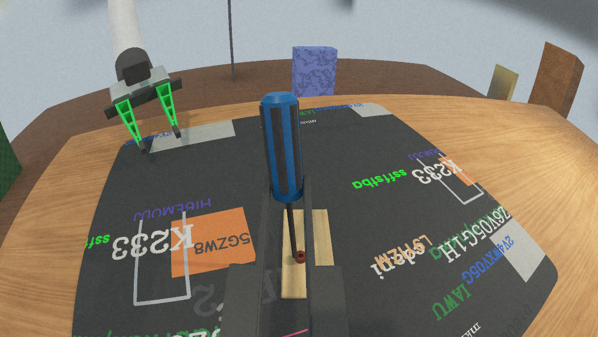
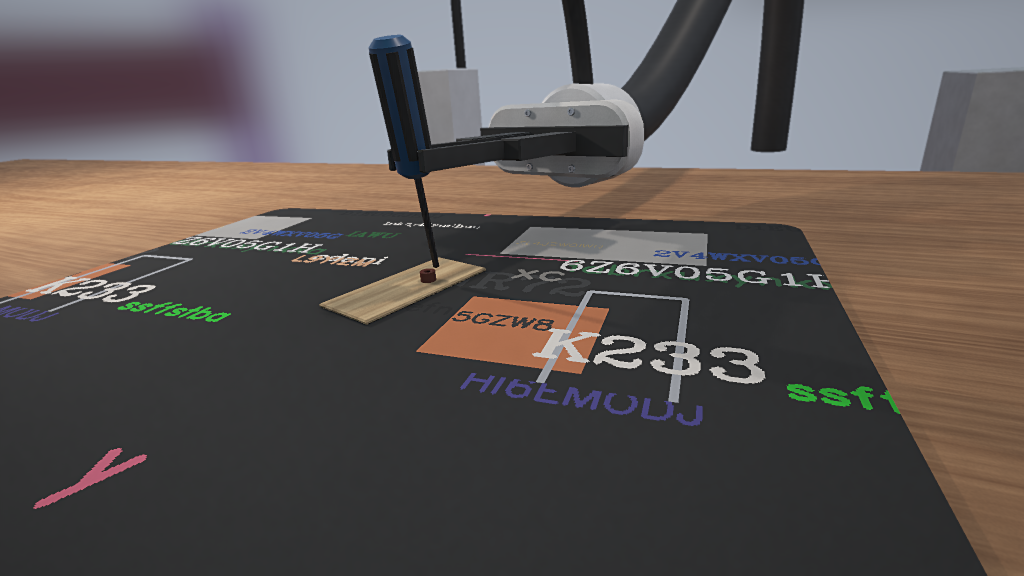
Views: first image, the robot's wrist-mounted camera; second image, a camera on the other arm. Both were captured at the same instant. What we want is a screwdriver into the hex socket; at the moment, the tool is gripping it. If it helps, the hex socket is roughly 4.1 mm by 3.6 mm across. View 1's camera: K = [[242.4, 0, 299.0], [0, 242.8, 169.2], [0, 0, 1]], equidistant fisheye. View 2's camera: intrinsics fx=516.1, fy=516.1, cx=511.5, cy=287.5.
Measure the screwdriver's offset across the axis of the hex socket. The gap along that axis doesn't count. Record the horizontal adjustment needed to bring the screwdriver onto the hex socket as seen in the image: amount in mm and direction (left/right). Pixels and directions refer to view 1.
4 mm right
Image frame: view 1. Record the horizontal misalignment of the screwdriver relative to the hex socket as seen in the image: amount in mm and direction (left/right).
4 mm left
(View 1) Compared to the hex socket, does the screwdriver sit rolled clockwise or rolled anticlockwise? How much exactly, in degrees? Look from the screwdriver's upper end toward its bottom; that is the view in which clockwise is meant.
Unclear from this view: probably between 44° clockwise and 3° anticlockwise. I'd look again from closer, or from another side.
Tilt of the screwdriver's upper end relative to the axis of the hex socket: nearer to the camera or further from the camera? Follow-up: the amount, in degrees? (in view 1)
Further, 10°
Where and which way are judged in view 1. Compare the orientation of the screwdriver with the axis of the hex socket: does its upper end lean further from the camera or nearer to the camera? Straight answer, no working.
Further
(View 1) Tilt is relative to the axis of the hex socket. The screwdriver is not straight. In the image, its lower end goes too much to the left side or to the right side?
right
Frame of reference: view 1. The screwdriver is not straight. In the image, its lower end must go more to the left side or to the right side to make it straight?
left
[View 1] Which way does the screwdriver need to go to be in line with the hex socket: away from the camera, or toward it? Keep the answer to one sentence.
It needs to go away from the camera.
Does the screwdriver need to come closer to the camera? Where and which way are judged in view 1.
No.
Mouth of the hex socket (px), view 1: [300, 255]
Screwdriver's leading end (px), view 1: [294, 257]
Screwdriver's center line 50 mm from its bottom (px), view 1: [288, 203]
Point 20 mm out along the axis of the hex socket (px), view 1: [301, 240]
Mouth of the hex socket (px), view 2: [427, 271]
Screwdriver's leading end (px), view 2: [436, 266]
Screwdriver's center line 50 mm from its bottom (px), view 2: [418, 181]
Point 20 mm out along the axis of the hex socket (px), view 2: [423, 236]
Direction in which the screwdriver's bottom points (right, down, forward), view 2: [0.10, 0.83, 0.54]
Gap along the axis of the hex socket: 2 mm
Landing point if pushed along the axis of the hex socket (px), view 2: [436, 270]
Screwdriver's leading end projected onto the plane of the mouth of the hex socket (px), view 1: [294, 258]
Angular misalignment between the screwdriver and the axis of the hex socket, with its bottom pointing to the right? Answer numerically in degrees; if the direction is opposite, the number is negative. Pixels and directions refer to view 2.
5
